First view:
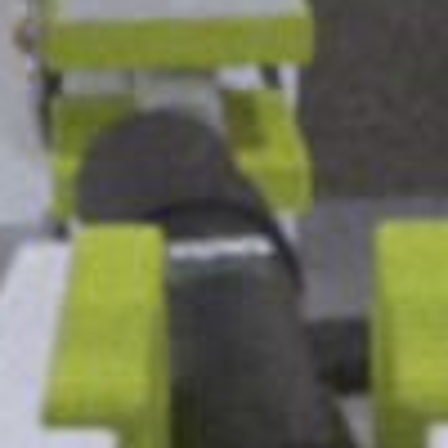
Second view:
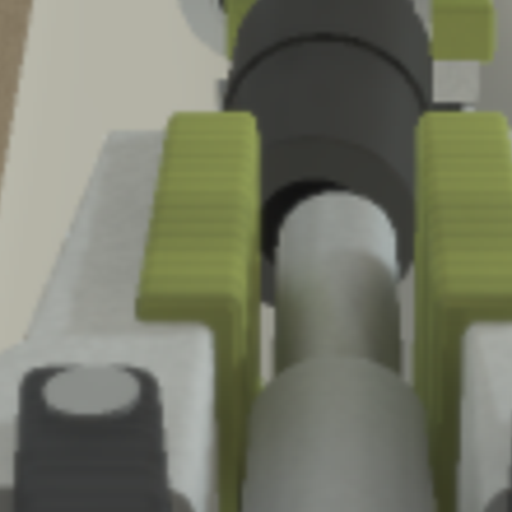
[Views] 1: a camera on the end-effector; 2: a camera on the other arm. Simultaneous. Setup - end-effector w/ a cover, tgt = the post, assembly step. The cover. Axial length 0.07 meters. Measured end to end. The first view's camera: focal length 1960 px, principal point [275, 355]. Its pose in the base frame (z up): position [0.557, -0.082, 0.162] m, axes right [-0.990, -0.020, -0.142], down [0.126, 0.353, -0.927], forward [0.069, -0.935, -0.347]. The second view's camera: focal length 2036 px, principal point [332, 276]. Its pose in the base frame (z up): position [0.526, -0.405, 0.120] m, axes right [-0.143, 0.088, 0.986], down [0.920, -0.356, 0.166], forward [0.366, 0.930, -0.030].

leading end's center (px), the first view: [156, 188]
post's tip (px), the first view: [185, 140]
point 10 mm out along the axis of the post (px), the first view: [191, 175]
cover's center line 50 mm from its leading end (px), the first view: [242, 402]
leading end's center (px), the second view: [315, 230]
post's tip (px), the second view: [336, 245]
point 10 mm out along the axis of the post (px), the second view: [336, 184]
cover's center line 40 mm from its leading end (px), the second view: [338, 5]
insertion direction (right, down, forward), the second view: [0.00, 0.47, -0.88]
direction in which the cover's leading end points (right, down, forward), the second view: [-0.05, 0.54, -0.84]
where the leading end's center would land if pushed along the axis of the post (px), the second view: [314, 286]
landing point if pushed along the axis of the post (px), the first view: [152, 157]
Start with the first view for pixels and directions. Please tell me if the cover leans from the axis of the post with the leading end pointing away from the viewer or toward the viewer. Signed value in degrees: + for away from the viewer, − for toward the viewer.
+2
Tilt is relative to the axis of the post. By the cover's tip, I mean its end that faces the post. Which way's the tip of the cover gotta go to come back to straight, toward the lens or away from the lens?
Toward
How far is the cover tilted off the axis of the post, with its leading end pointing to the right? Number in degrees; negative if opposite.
-5
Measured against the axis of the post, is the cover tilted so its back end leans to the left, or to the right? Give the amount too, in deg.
right, 5°
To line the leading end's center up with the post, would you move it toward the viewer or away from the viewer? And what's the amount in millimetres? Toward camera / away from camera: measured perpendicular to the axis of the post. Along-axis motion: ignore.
toward, 1 mm
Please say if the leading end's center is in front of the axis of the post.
no
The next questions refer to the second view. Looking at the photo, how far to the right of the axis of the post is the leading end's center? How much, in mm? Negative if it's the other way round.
-2
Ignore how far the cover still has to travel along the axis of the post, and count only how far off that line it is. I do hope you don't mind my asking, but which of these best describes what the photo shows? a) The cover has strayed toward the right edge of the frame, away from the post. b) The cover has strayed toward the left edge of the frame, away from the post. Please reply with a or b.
b
